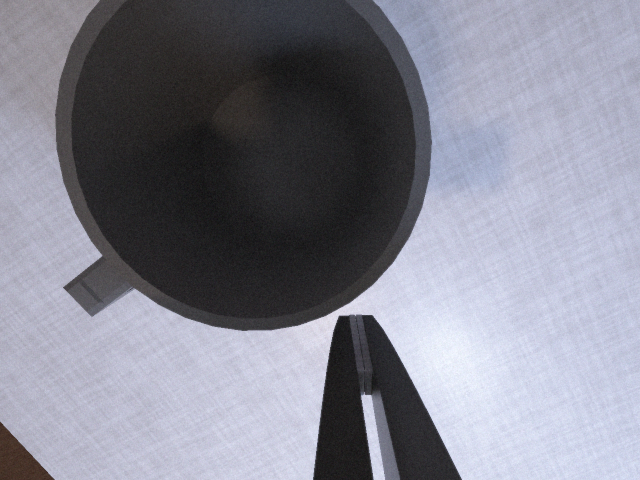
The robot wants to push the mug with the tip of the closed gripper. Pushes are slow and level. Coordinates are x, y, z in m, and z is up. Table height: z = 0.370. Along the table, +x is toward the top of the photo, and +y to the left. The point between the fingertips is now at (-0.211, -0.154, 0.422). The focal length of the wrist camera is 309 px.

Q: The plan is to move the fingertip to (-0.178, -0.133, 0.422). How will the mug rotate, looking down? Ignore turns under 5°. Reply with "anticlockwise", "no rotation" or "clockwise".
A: no rotation
